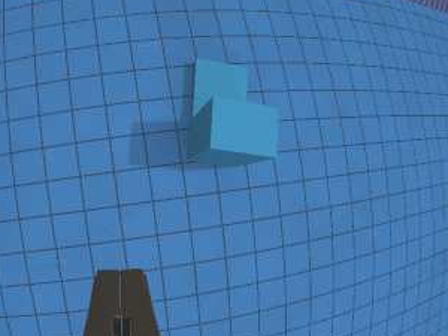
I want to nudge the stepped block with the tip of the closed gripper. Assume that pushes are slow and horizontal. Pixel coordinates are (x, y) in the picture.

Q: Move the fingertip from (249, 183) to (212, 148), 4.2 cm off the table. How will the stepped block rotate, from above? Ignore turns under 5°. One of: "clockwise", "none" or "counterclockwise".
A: clockwise
